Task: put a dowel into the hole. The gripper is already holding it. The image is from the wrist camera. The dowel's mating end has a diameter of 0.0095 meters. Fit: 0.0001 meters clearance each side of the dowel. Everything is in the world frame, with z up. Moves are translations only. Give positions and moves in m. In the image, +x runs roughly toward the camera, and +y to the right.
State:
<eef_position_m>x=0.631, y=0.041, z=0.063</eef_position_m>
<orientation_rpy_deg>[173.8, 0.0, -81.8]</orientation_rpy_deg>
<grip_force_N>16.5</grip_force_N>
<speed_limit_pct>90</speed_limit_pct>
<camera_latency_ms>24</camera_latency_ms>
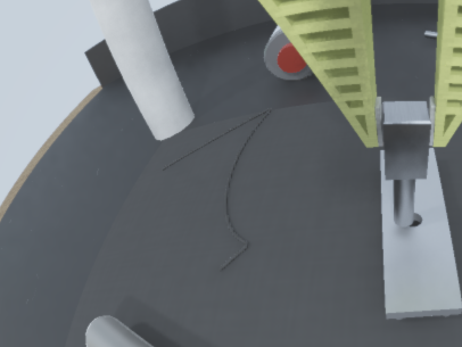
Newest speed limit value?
90%
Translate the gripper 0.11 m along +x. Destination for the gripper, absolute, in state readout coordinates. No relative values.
x=0.741, y=0.041, z=0.063
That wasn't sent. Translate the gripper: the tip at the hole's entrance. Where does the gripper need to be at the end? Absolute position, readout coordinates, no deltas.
x=0.627, y=0.045, z=0.059
